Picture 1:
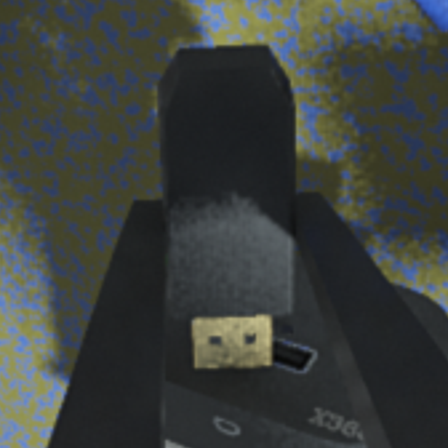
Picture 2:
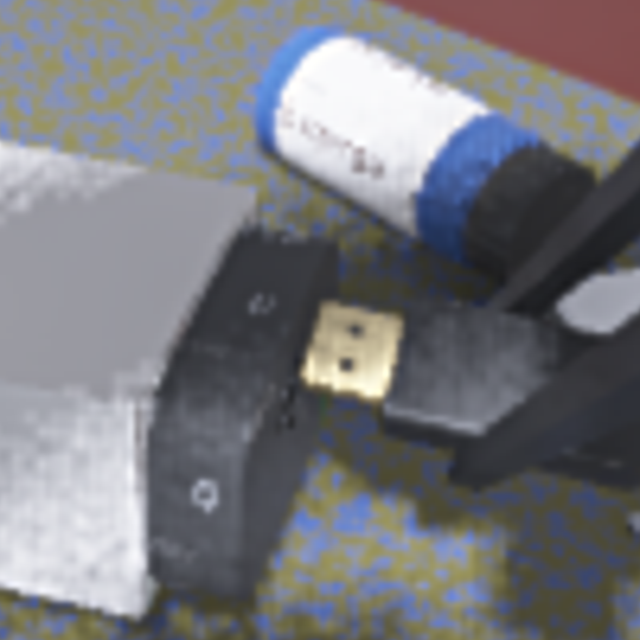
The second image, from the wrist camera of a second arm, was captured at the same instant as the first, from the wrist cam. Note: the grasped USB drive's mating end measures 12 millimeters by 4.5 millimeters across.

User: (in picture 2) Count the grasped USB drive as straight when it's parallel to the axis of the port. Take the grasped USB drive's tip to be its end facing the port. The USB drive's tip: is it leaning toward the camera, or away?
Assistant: toward
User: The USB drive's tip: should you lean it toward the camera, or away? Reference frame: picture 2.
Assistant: away
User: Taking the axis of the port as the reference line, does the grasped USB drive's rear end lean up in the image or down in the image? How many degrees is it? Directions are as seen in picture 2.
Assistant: down, 1 degree
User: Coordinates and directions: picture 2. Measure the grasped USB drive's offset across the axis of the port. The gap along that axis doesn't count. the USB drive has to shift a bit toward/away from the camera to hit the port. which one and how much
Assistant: away, 0.9 mm
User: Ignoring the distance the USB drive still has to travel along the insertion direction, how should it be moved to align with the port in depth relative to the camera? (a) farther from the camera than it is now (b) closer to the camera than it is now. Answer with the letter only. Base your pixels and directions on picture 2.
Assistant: a
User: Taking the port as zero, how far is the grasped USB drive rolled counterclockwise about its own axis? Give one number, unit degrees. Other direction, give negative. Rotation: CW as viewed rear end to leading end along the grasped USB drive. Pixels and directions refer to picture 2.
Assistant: 31
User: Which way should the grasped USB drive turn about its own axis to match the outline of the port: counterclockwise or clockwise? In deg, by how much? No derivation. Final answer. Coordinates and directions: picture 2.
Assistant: clockwise, 31 degrees
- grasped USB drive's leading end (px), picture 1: [232, 358]
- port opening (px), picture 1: [273, 350]
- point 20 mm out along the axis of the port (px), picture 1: [271, 251]
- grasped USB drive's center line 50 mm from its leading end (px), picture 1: [224, 75]
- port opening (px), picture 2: [291, 395]
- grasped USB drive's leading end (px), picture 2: [312, 345]
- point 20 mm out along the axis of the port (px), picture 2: [429, 423]
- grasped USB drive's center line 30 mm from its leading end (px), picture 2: [522, 392]
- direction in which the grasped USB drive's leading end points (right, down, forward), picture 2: [-0.96, -0.23, 0.19]
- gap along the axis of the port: 1.8 mm
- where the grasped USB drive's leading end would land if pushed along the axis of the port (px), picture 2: [300, 343]
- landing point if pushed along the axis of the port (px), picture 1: [232, 367]
